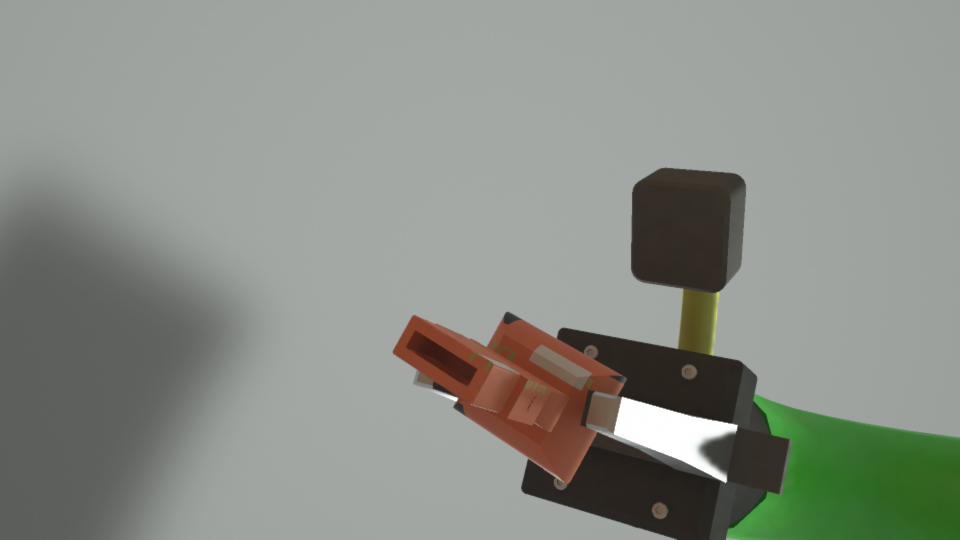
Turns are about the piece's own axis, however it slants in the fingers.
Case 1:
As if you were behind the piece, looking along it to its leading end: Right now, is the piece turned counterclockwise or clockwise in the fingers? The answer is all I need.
Counterclockwise
